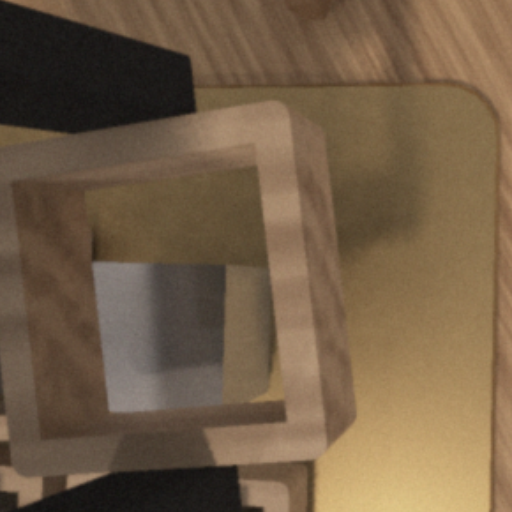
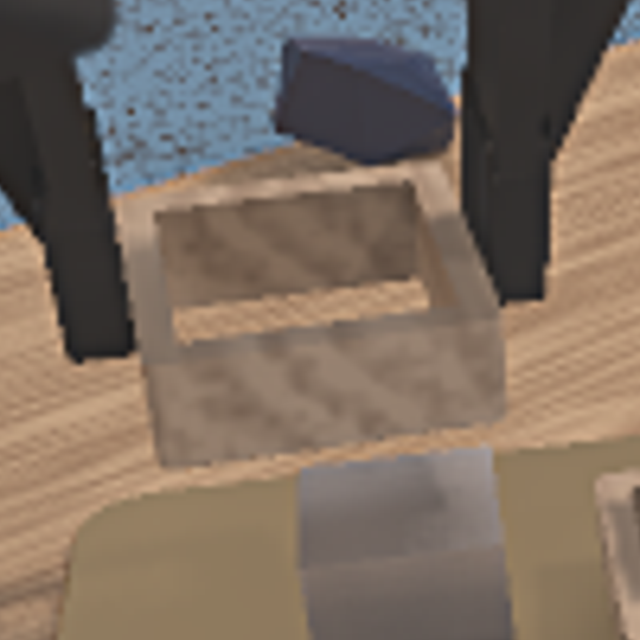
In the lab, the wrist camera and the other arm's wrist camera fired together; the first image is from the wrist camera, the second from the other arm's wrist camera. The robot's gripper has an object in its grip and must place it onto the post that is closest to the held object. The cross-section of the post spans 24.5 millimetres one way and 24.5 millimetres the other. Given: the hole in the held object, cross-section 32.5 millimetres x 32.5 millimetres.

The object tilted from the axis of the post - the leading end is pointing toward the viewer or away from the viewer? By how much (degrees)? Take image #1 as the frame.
5° toward
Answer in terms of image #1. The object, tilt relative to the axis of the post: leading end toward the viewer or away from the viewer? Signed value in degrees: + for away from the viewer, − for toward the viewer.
-5
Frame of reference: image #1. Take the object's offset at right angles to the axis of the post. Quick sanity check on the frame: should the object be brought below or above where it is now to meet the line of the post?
Below
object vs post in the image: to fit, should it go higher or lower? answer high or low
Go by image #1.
low
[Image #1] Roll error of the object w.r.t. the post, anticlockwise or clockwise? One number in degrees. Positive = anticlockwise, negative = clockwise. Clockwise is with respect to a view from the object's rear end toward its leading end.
8
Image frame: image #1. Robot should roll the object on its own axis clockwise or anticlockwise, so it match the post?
clockwise
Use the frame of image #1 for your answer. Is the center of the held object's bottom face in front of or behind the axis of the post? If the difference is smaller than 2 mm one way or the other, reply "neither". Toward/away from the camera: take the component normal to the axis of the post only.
In front
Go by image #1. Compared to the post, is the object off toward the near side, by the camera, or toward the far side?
Toward the near side, 14.6 mm.
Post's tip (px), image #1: (151, 338)
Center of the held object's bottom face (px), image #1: (199, 290)
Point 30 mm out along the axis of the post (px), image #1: (37, 357)
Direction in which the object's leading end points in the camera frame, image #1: [0.19, -0.02, 0.98]
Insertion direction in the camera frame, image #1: [0.11, 0.03, 0.99]
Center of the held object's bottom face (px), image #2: (314, 358)
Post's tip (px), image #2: (398, 504)
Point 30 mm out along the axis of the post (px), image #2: (364, 284)
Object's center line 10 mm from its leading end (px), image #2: (305, 288)
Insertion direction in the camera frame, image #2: [0.04, 0.83, 0.55]
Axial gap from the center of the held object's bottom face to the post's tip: 0.0144 m
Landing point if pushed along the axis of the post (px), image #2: (331, 458)
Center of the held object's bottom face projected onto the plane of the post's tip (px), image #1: (234, 289)
